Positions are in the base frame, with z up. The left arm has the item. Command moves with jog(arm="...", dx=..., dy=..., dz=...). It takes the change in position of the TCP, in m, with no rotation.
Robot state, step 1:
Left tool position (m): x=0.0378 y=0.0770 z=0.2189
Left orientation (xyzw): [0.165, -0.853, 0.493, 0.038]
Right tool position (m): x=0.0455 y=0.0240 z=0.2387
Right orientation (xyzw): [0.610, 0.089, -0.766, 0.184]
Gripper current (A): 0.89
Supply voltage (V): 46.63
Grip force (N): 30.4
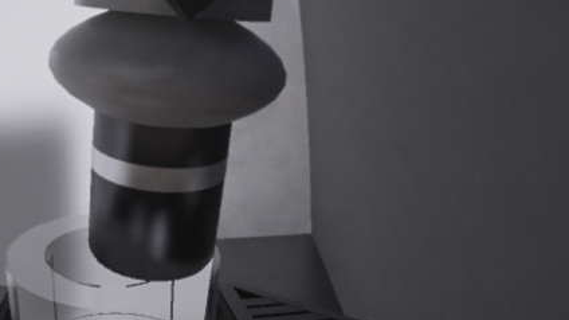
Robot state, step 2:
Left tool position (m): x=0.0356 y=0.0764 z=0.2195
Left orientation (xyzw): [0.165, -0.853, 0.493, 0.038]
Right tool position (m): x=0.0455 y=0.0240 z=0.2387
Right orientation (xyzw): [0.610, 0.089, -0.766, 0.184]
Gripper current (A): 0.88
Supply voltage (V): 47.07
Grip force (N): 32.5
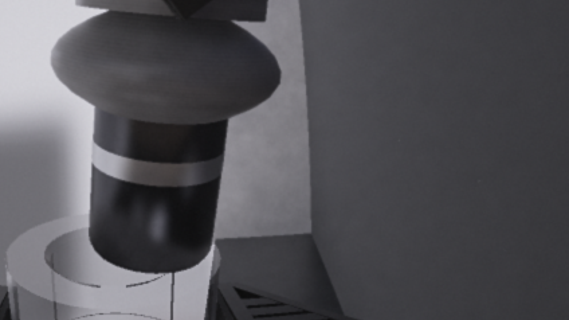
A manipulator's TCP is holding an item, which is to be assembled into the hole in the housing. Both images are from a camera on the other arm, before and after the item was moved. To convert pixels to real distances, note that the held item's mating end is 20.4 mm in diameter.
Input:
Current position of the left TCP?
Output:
x=0.0356 y=0.0764 z=0.2195

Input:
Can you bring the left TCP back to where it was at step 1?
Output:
jog(arm="left", dx=0.0022, dy=0.0006, dz=-0.0006)
